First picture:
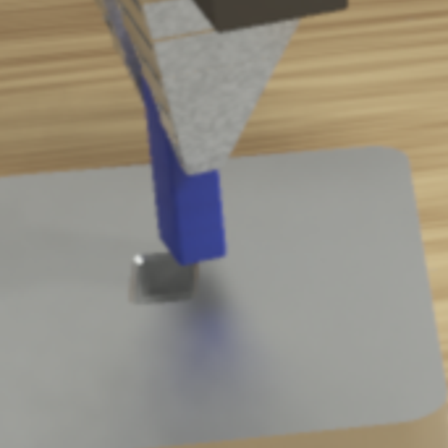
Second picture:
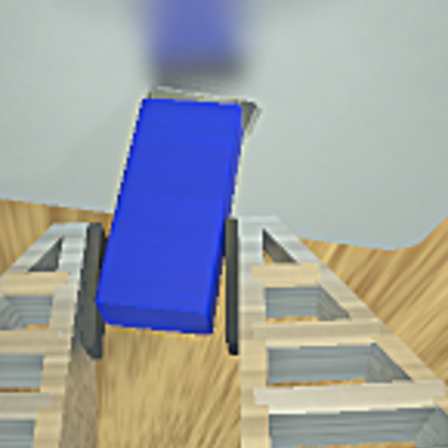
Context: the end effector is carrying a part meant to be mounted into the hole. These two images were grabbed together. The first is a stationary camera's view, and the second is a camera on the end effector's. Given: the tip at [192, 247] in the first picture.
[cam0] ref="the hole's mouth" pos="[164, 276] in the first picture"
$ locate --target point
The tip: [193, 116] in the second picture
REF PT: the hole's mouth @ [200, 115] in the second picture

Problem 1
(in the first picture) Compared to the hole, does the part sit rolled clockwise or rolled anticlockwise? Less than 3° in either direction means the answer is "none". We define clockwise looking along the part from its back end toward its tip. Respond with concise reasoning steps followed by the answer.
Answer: Across its tip, its midline runs from [168, 252] to [216, 242]
Matched to the hole, that would run from [167, 249] to [217, 245]
So it's rolled about 16° anticlockwise
Answer: Anticlockwise
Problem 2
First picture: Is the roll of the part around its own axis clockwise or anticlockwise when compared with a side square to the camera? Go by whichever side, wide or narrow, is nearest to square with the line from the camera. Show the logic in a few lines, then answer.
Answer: Across its tip, its midline runs from [168, 252] to [216, 242]
Square to the camera, that would run from [167, 250] to [217, 244]
So it's rolled about 12° anticlockwise
Answer: Anticlockwise
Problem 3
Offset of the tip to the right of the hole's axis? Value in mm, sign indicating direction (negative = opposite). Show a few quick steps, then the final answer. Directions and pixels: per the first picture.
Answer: Tip at [192, 247], hole at [164, 276]
Gap along the axis ≈ 3.7 mm
Pushed straight in, it lands at [195, 269]
Its miss has a component of 31.4 px to the right
Scale that way ≈ 6.69 px/mm
Offset = 31.4 / 6.69 = 4.7 mm
Answer: 4.7
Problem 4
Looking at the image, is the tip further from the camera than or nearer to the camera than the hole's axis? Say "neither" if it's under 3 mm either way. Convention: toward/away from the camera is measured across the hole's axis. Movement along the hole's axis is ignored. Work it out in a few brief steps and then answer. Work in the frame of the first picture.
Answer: The first picture: tip at [192, 247], hole at [164, 276]
The second picture: tip at [193, 116], hole at [200, 115]
Let g be the gap along the axis, d the offset away from the first picture's camera, and s the offset to the right in the first picture
s ≈ 4.7 mm
In the first picture it looks 3.9 mm out along the axis: 0.89 g + 0.46 d = 3.9
In the second picture it looks -1.0 mm across the axis (right is positive): -1.0 d + 0.08 s = -1.0
Solving: g = 3.7 mm, d = 1.4 mm
Answer: neither
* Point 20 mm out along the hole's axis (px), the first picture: [150, 158]
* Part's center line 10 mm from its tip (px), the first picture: [186, 186]
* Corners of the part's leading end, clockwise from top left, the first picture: [157, 237], [205, 228], [228, 257], [179, 266]
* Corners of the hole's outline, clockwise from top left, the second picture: [153, 89], [258, 106], [243, 139], [145, 124]
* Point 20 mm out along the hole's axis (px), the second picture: [192, 235]
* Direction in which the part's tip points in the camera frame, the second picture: [0.09, -0.88, 0.47]
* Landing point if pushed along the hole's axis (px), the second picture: [195, 95]
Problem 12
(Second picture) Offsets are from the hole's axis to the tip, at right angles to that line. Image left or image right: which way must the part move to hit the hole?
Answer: Image right
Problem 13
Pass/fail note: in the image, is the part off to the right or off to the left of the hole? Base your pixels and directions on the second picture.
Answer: Off to the left
